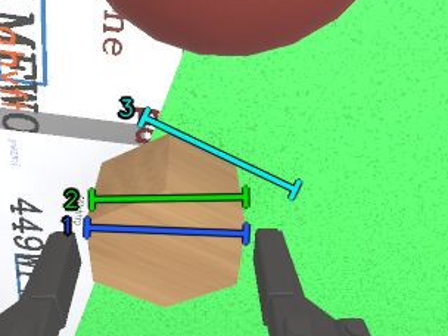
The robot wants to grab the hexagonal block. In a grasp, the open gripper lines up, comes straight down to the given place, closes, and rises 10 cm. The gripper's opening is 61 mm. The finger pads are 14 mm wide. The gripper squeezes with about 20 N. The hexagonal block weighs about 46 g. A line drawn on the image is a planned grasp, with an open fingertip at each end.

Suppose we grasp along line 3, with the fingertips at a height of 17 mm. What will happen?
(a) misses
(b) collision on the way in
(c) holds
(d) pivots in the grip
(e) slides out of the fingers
a
